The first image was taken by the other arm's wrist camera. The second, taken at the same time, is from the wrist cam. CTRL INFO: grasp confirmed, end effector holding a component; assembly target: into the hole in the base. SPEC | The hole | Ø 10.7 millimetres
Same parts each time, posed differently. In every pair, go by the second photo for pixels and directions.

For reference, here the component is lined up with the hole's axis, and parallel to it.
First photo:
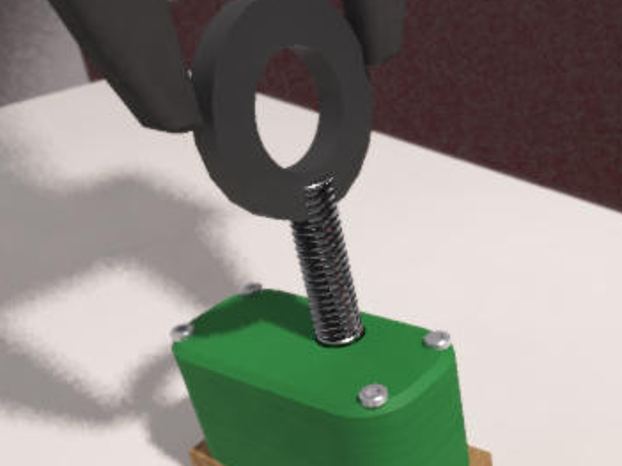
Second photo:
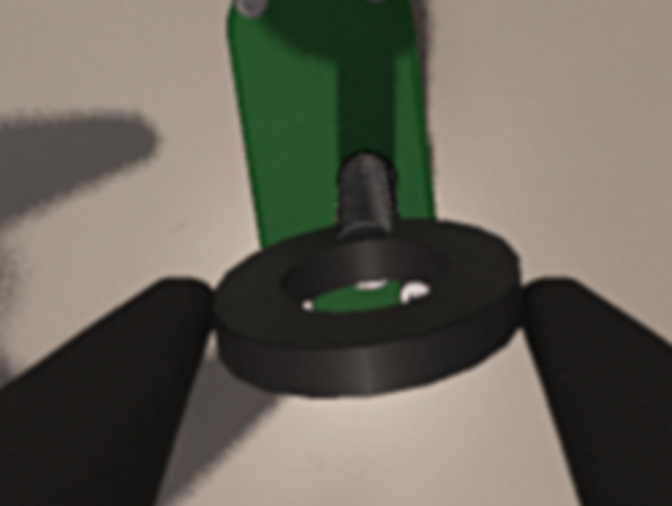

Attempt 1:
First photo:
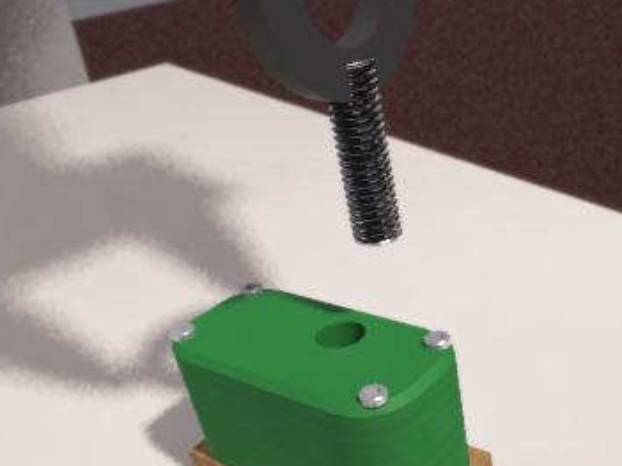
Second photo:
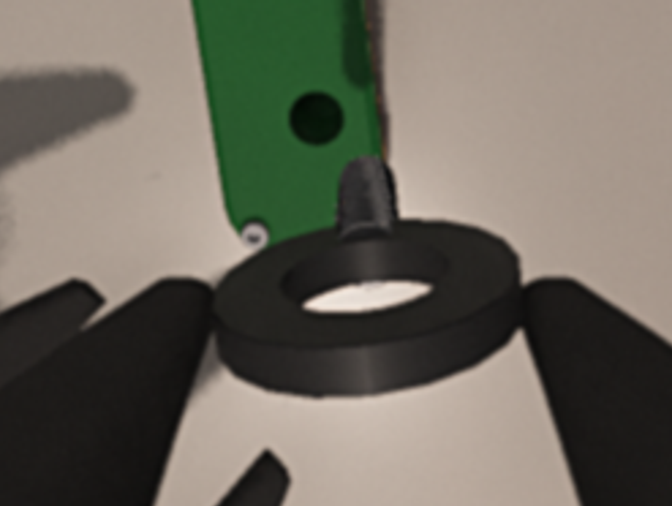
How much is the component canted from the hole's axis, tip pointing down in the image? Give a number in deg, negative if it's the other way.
0.0
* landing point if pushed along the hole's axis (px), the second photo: (367, 150)

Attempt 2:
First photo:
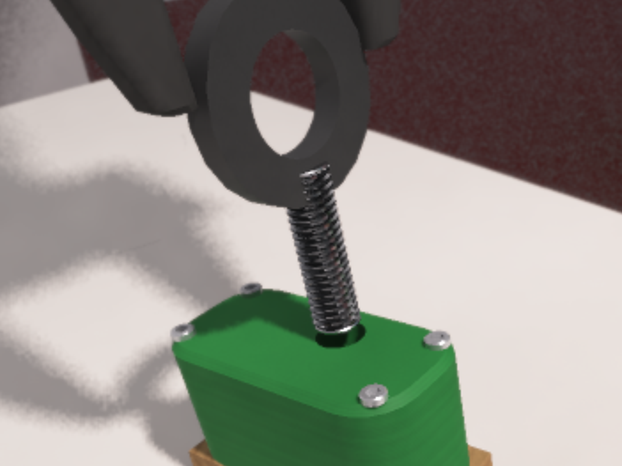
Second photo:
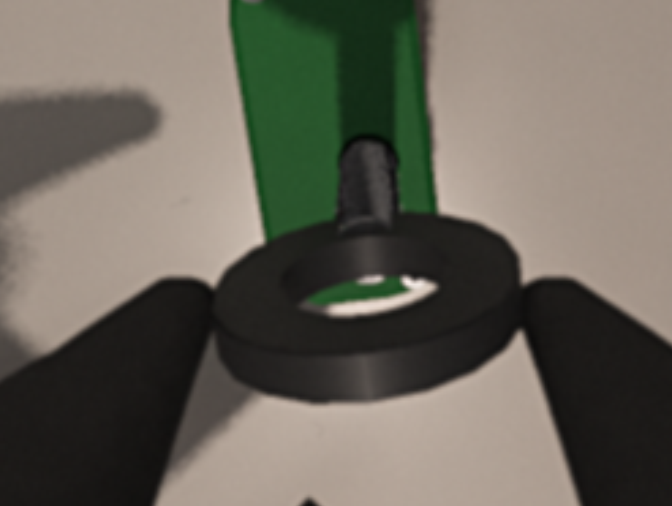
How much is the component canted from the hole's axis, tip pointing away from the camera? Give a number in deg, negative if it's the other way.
0.0
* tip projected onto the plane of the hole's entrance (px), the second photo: (368, 162)

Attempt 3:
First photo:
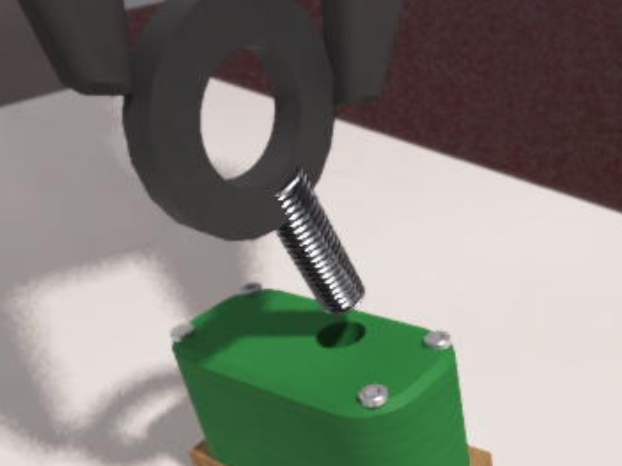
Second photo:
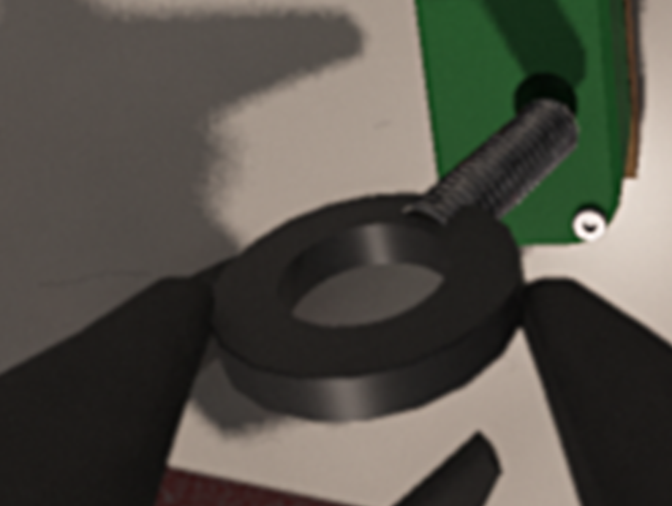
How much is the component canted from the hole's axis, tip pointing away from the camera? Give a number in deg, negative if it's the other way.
-15.2
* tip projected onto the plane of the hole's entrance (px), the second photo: (557, 108)

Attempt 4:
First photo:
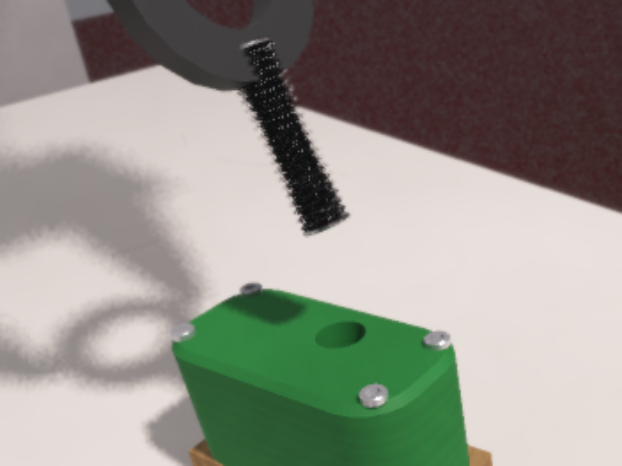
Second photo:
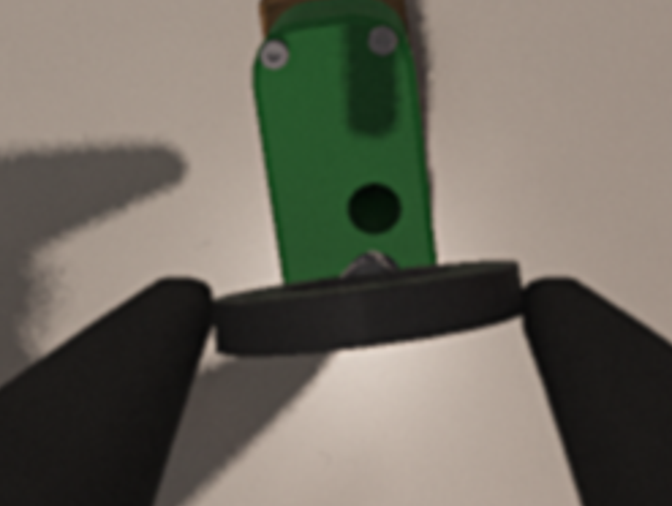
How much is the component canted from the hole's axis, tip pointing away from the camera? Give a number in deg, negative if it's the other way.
19.8
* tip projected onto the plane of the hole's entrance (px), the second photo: (373, 228)

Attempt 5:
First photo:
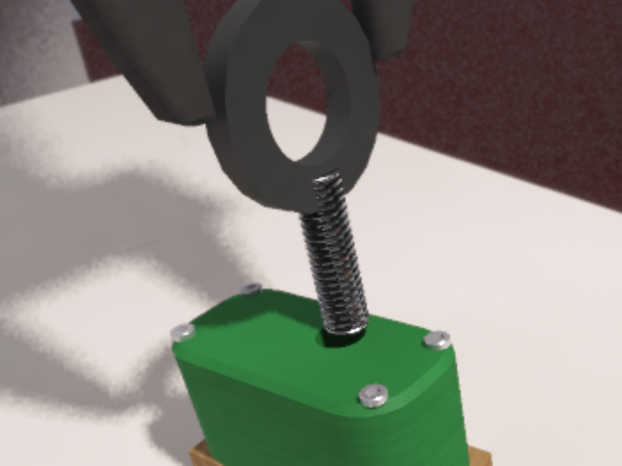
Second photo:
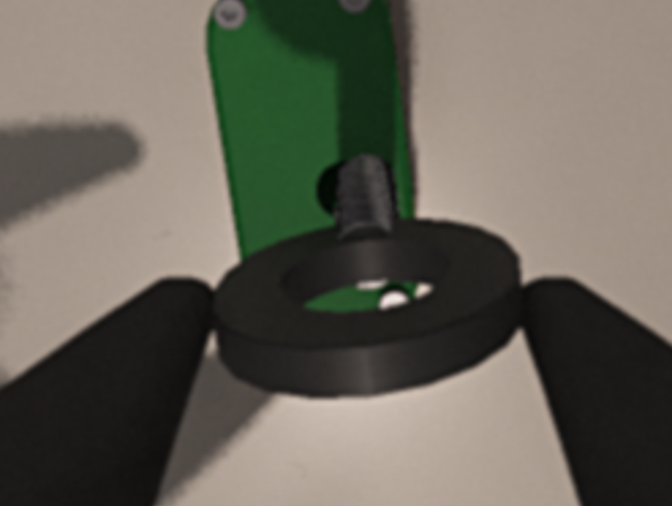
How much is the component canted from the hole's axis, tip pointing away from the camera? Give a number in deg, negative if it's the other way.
0.0
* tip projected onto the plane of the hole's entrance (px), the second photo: (367, 180)
